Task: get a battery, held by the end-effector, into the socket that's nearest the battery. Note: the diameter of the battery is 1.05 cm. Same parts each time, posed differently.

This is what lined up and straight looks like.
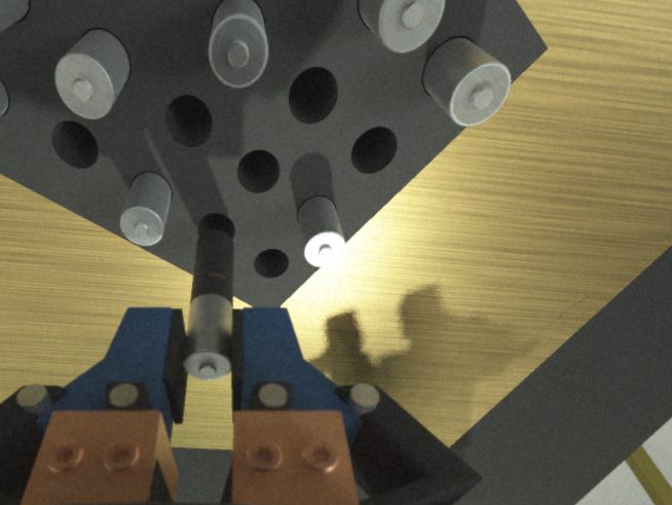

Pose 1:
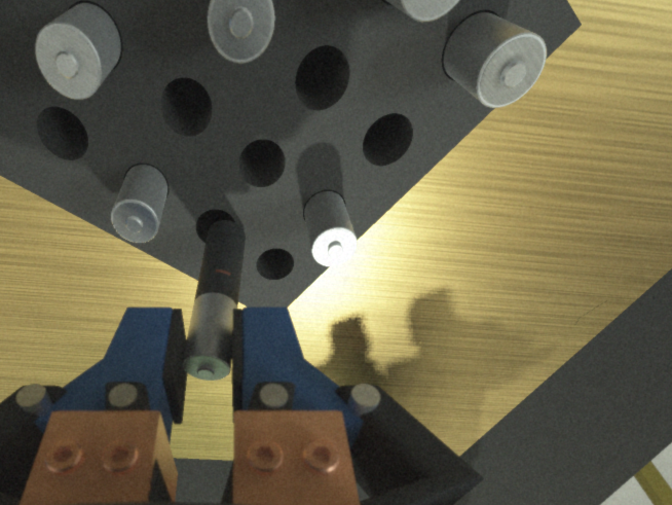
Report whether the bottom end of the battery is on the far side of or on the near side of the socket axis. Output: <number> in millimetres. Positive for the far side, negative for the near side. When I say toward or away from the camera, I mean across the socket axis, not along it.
1.4
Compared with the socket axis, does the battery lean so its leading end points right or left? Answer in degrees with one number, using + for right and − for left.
4
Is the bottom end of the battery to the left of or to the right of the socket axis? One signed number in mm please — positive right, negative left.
3.0
